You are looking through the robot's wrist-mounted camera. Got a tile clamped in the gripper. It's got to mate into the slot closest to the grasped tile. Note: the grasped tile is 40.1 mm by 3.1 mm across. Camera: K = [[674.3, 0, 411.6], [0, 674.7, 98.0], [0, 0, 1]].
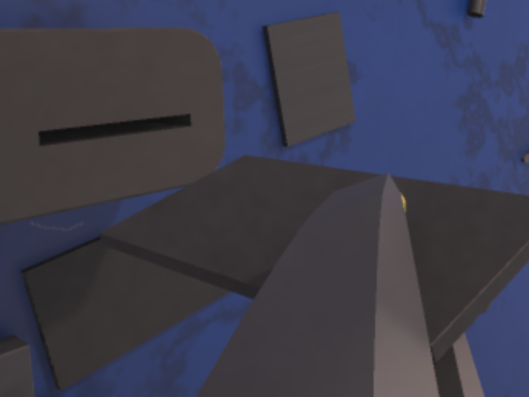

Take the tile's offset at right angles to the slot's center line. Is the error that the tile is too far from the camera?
Yes
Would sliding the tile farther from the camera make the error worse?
Yes
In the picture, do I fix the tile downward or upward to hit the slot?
Fix it upward in the picture.
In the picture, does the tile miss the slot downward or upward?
It misses downward in the picture.
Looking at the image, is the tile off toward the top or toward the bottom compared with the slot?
It's off toward the bottom of the image.
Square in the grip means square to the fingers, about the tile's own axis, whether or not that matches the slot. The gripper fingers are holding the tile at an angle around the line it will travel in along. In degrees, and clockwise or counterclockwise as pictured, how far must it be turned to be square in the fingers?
19 degrees, counterclockwise
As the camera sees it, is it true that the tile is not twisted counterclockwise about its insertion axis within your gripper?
Yes
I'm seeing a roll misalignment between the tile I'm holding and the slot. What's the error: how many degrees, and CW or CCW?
16° CCW
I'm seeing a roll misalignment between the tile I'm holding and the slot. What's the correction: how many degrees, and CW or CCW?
16° CW
